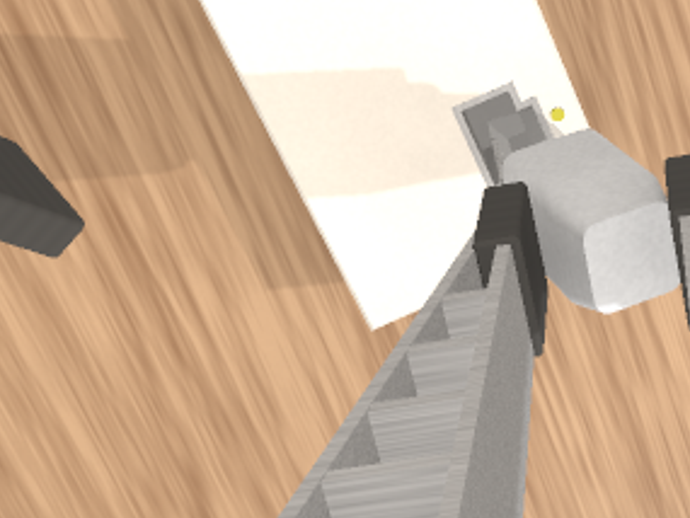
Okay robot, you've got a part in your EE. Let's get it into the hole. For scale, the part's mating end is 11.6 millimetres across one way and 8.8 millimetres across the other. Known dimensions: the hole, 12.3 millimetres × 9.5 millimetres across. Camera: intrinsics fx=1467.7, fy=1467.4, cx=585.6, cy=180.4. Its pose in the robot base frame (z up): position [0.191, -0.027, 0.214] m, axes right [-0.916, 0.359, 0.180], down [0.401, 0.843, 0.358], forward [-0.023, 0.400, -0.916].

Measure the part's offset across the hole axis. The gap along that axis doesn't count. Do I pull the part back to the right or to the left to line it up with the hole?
left
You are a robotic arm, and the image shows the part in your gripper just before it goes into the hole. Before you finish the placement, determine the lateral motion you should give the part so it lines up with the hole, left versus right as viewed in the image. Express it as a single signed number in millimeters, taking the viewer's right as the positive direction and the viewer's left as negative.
-1.3 mm
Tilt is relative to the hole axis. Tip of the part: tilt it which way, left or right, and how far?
12° to the right
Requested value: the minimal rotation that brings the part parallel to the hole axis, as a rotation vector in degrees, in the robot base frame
[4, 12, 0]
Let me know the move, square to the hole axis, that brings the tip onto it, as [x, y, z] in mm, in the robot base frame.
[1.3, 0.0, 0.0]
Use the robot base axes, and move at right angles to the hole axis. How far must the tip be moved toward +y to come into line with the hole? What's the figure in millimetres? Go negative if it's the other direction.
0.0
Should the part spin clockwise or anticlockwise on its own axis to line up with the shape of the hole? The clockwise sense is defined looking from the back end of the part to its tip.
anticlockwise
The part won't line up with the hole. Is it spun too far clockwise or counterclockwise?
It's spun 11° too far clockwise.
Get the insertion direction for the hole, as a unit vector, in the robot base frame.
[0.00, 0.00, -1.00]
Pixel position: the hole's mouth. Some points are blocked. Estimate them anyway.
(501, 138)
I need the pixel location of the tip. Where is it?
(517, 153)
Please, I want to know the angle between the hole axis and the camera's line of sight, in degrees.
21
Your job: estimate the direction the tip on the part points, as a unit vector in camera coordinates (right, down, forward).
[-0.38, -0.33, 0.86]
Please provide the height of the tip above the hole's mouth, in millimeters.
7.8
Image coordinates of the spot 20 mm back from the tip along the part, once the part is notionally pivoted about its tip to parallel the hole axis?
(539, 207)
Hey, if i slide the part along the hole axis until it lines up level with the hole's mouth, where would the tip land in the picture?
(509, 134)
